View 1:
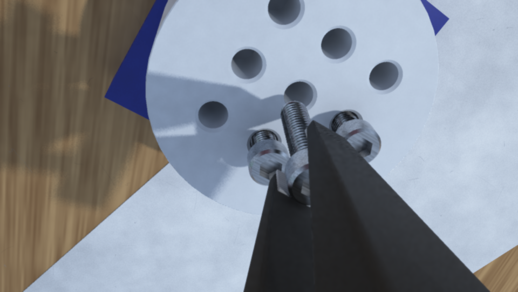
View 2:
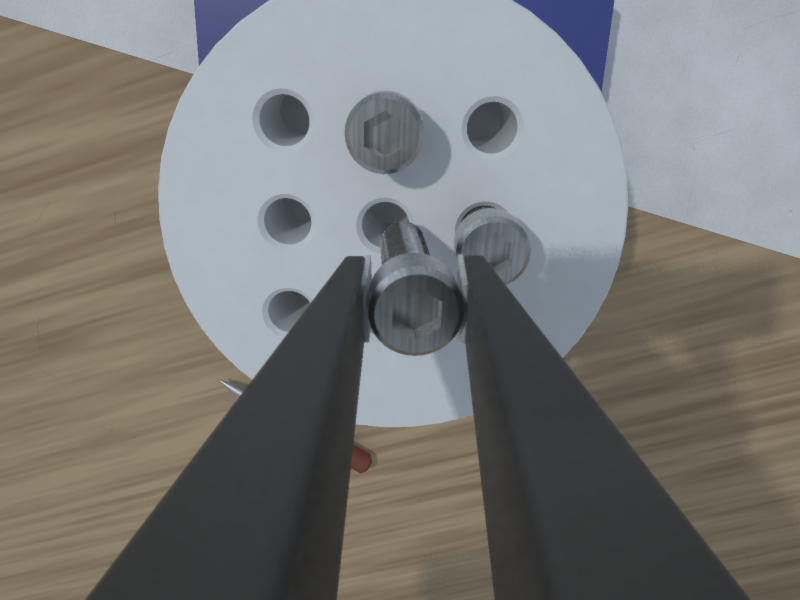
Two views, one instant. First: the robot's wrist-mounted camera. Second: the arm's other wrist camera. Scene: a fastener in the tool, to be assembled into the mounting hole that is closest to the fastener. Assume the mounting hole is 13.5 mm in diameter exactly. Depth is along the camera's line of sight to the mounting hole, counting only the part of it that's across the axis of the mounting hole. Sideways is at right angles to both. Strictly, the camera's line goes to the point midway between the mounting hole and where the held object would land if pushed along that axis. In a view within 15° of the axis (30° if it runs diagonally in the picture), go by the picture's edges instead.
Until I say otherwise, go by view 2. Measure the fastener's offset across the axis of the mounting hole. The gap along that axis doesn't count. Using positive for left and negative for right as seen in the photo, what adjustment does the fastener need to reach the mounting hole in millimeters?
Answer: +5 mm
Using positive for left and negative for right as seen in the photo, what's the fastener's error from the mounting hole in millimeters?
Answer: -5 mm
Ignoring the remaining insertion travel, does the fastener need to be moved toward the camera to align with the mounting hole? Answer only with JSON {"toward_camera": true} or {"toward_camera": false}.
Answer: {"toward_camera": true}
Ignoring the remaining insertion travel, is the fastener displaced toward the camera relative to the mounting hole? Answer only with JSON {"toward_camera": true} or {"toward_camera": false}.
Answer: {"toward_camera": false}
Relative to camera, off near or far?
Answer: Far
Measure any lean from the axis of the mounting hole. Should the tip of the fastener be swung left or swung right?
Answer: It should be swung right.
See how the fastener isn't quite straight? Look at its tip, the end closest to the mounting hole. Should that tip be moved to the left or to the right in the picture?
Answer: Right
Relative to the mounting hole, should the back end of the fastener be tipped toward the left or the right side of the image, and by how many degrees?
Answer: Toward the left side, 4.1 degrees
